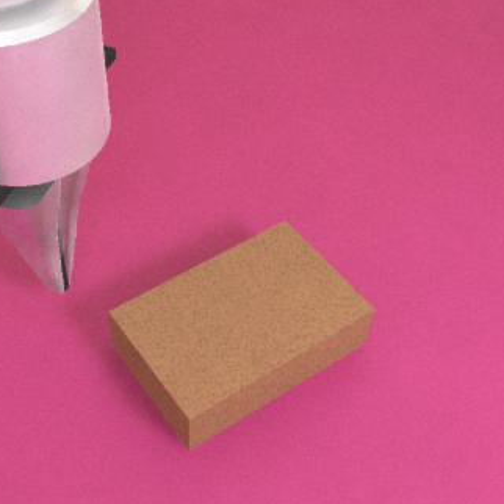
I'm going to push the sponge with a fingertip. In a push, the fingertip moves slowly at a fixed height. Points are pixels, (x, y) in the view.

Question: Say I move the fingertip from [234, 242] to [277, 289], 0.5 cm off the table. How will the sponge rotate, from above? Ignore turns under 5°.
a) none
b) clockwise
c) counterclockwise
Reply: b
